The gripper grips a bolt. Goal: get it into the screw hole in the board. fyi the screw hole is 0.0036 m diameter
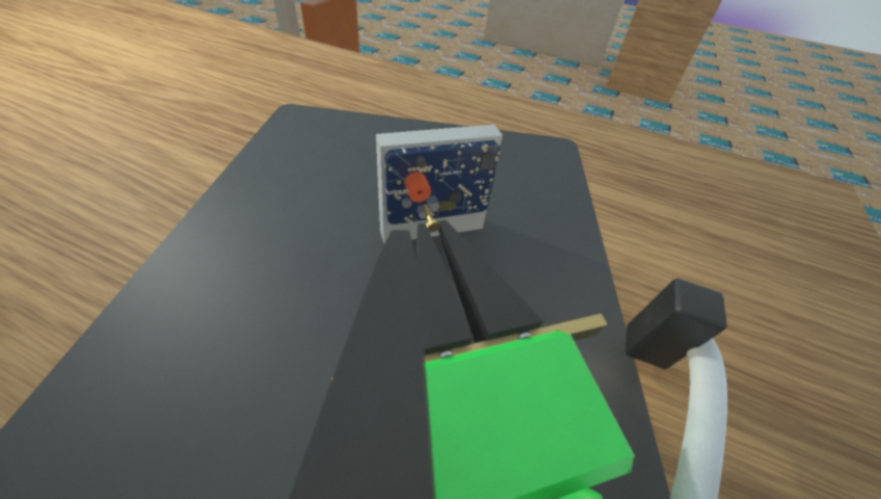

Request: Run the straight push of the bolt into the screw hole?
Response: Yes. It's lined up and straight, so slide it straight in.
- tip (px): [424, 206]
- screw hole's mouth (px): [420, 193]
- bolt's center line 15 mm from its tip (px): [432, 224]
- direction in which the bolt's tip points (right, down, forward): [-0.29, -0.71, 0.65]
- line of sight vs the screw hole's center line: 41°
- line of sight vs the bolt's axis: 43°
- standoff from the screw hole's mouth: 12.5 mm
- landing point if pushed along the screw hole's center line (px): [419, 193]
